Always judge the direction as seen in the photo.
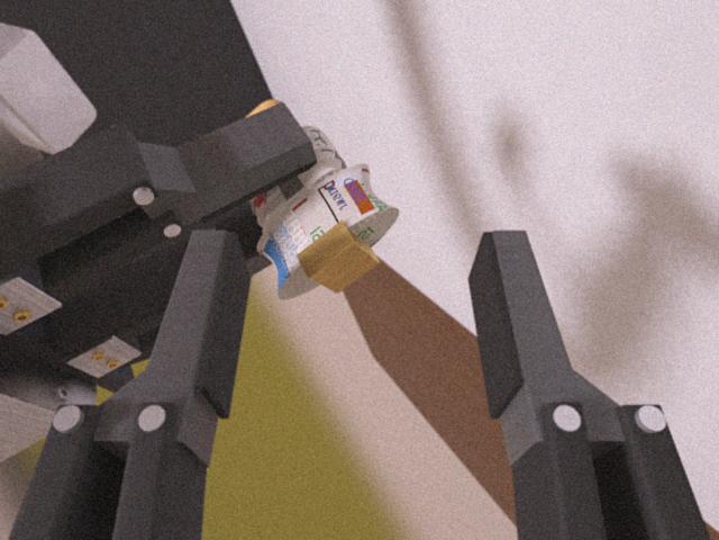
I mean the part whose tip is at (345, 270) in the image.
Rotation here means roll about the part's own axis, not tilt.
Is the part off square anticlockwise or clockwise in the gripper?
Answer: Anticlockwise
